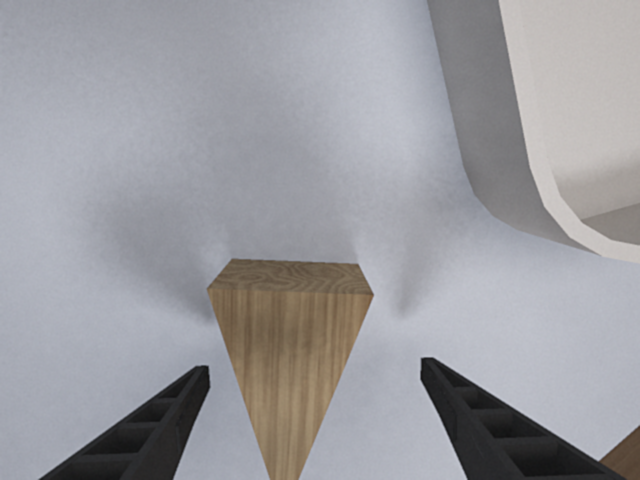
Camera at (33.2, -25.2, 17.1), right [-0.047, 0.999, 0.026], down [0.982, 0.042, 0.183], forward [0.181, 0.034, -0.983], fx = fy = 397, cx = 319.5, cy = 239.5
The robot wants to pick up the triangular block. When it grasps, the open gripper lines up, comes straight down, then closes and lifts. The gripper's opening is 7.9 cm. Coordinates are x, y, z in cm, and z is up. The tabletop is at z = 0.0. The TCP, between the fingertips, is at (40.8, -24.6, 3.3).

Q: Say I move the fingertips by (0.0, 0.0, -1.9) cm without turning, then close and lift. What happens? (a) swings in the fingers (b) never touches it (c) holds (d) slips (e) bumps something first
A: c

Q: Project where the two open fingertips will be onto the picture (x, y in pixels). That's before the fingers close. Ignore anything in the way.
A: (221, 353) and (407, 346)

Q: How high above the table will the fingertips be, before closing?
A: 1.4 cm
